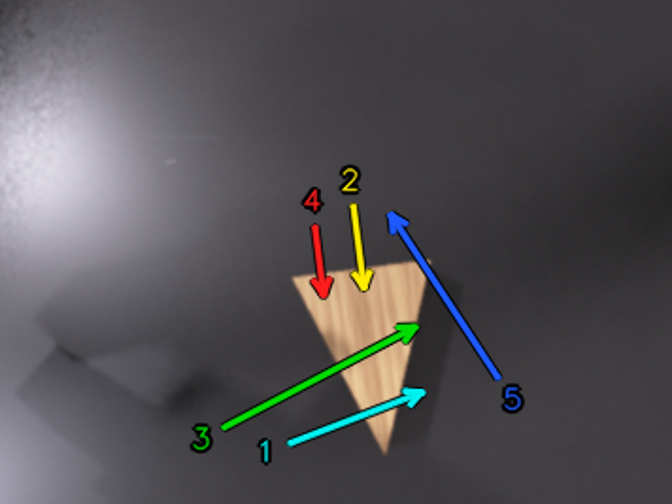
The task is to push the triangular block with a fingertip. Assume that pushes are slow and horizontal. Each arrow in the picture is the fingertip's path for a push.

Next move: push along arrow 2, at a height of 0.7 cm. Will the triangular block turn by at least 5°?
No
